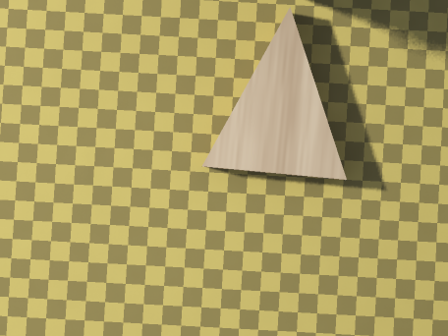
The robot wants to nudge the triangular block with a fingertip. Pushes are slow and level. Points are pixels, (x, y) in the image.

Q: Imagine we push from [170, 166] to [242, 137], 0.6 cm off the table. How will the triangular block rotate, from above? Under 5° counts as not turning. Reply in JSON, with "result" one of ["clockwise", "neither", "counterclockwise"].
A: {"result": "counterclockwise"}
